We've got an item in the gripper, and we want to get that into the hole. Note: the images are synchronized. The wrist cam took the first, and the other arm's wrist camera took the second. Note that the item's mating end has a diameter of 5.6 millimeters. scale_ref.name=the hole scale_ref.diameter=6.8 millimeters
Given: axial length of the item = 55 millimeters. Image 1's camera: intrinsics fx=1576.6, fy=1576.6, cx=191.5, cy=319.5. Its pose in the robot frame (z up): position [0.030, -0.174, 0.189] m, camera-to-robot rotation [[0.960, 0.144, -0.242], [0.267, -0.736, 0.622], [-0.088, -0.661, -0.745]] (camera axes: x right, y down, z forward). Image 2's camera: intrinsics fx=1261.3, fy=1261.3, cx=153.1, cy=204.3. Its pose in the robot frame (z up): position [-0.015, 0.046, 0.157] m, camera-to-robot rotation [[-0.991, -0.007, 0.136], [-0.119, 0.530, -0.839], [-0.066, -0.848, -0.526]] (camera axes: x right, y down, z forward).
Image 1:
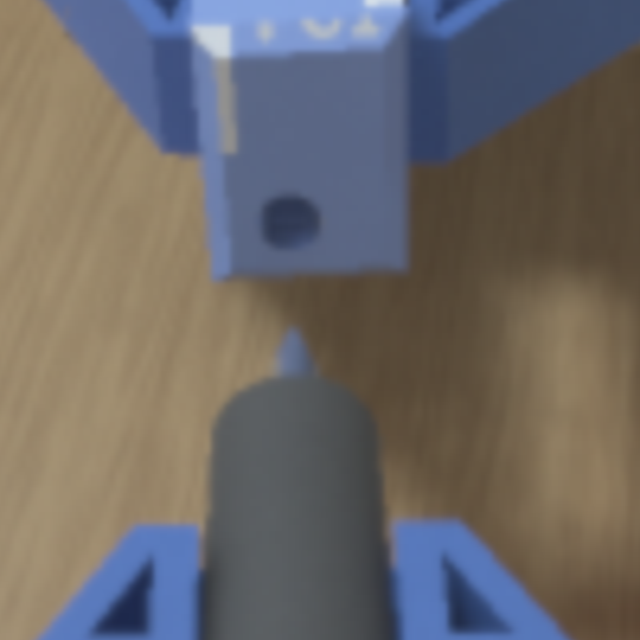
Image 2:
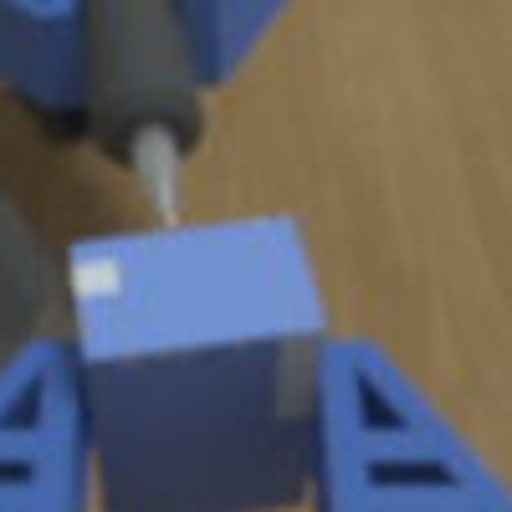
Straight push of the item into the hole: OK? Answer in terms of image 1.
Yes. It's lined up and straight, so push it straight in.
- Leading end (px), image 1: (292, 331)
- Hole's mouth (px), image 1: (289, 223)
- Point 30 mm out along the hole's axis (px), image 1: (292, 395)
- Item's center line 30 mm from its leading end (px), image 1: (296, 547)
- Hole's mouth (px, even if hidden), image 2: (197, 350)
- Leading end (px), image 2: (169, 224)
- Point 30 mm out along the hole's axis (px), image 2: (157, 161)
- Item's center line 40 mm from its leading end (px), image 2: (126, 21)
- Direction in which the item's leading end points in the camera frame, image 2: [0.14, 0.71, -0.69]
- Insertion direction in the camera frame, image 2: [0.14, 0.71, -0.69]
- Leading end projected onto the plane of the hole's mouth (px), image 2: (196, 352)
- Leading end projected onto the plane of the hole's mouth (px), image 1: (290, 226)

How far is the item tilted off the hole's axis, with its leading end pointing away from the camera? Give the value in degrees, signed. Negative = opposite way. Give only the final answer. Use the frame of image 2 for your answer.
0
